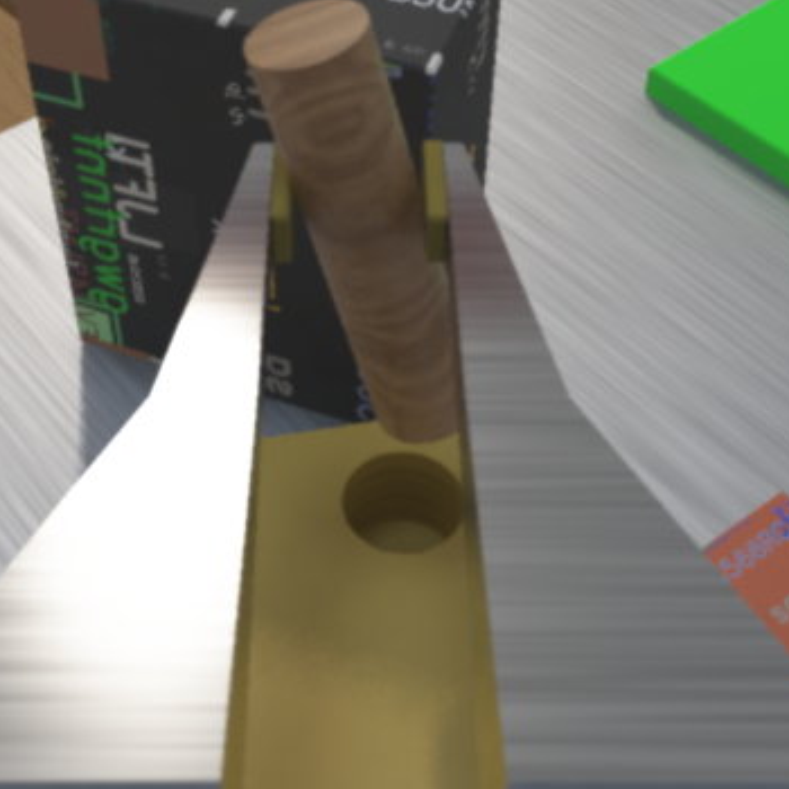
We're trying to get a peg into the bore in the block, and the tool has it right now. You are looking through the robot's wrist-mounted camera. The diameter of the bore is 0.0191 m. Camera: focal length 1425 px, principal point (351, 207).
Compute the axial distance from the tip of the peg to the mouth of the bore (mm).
28 mm
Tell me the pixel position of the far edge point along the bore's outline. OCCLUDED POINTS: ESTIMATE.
(405, 449)
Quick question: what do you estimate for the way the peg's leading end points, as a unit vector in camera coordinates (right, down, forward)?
[0.26, 0.77, 0.58]
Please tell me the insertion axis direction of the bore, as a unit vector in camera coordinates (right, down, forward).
[0.00, 0.73, 0.68]
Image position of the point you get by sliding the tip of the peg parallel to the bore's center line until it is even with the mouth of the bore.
(422, 519)
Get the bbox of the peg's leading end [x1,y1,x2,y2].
[377, 365, 480, 443]
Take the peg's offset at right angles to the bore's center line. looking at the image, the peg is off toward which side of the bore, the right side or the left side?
the right side
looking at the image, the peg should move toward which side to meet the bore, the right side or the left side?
the left side
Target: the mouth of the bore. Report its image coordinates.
(403, 499)
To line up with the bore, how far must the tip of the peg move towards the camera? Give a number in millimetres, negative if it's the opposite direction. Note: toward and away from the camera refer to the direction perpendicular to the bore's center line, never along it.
-3
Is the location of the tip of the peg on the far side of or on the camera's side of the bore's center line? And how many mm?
Camera's side, 3 mm
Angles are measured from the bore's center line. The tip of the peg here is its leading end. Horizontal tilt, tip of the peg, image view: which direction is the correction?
Left
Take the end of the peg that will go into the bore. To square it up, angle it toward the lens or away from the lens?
Away from the lens
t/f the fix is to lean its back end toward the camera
true
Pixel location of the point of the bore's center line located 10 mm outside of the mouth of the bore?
(404, 459)
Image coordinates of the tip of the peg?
(428, 403)
